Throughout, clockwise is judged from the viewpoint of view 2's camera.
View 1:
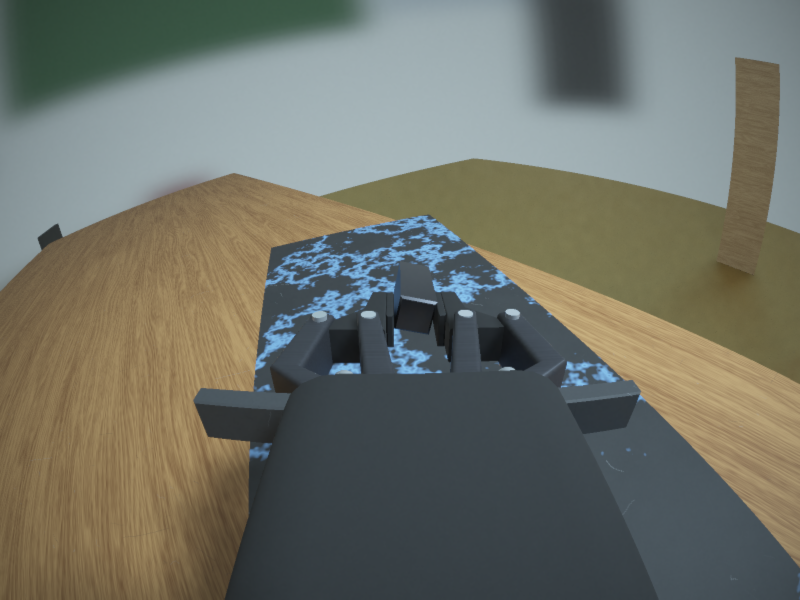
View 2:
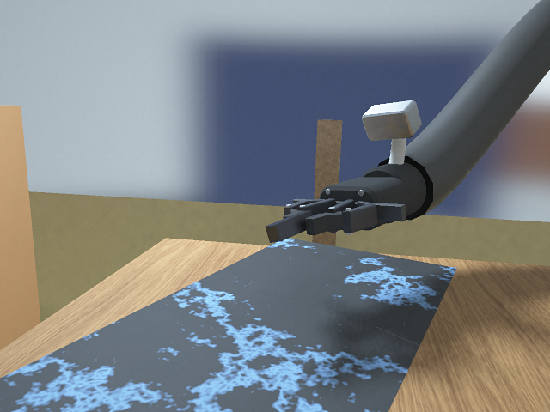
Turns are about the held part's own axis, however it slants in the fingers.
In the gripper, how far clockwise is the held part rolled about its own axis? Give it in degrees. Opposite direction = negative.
-12
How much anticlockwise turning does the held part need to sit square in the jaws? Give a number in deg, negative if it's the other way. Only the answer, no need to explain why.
-12
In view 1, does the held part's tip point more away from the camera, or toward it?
Away
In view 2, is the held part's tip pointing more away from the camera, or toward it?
Toward
